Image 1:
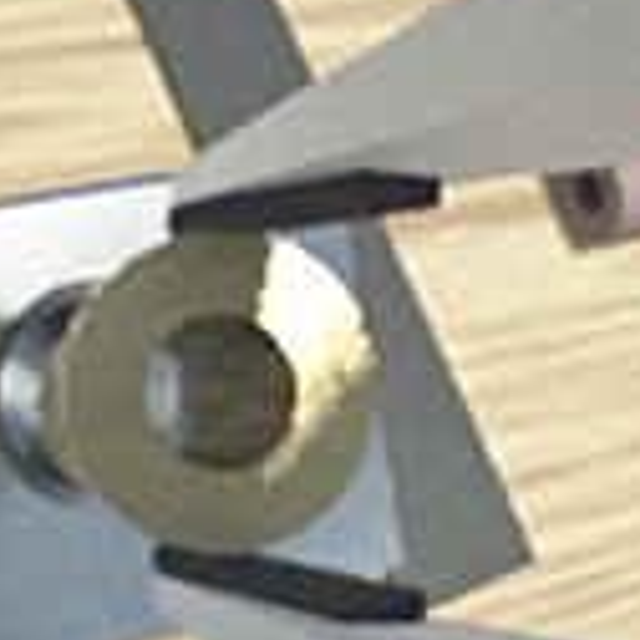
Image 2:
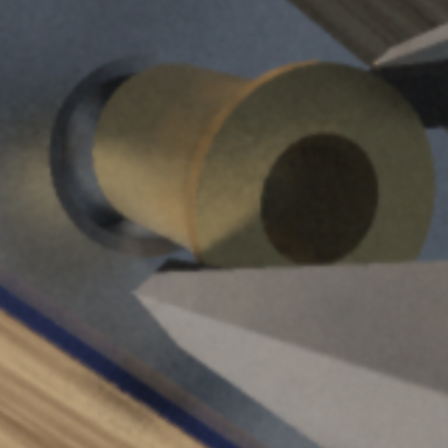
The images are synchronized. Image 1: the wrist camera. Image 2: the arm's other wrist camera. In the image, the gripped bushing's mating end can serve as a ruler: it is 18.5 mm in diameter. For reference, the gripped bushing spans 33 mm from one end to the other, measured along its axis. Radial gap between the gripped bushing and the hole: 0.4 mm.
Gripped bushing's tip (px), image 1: (132, 404)
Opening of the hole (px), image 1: (97, 395)
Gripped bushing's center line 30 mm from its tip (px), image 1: (213, 393)
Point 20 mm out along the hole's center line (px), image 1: (177, 399)
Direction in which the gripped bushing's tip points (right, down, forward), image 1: [-0.26, 0.07, 0.96]
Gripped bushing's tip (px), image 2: (172, 146)
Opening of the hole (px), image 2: (148, 155)
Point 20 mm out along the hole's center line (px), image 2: (211, 154)
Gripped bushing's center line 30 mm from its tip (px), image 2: (303, 193)
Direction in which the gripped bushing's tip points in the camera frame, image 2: [-0.48, -0.14, 0.86]
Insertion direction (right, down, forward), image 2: [-0.42, 0.02, 0.91]
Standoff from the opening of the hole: 7.7 mm
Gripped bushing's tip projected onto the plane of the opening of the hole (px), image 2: (149, 147)
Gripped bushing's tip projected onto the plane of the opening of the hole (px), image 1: (103, 402)

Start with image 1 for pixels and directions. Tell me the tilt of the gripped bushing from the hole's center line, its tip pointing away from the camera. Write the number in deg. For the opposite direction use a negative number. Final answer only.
10

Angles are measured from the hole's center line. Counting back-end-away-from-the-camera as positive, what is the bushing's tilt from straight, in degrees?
-10 degrees

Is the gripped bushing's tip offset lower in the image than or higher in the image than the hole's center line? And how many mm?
Lower, 0.7 mm

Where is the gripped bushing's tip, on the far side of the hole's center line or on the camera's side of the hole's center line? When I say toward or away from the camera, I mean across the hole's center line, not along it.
Far side

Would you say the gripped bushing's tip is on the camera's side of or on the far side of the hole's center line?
Far side

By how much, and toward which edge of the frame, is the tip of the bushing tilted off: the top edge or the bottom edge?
2° toward the bottom edge

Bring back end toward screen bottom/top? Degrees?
Toward screen bottom, 2°
